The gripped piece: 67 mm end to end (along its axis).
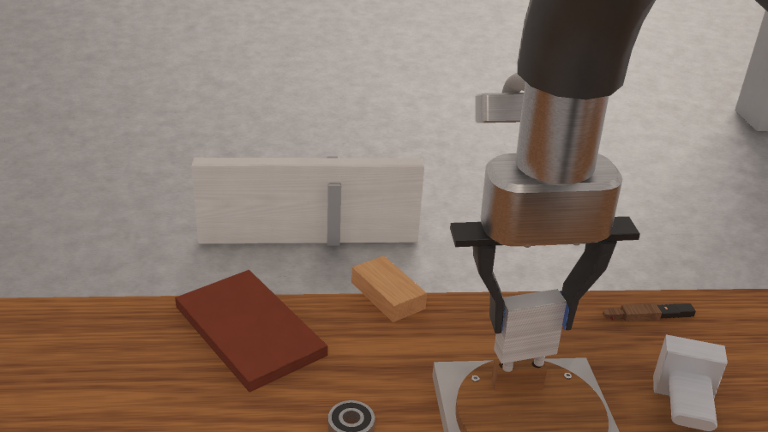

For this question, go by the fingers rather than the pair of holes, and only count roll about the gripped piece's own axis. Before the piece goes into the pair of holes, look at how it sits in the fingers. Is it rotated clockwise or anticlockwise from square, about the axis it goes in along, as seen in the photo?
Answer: It's rotated anticlockwise from square.

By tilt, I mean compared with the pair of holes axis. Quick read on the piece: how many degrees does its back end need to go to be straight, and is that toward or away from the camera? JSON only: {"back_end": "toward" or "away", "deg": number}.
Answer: {"back_end": "away", "deg": 2}

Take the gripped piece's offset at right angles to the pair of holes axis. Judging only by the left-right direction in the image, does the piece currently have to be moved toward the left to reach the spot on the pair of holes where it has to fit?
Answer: Yes

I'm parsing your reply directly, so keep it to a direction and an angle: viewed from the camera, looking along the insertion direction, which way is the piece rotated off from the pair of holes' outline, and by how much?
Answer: counterclockwise 9°
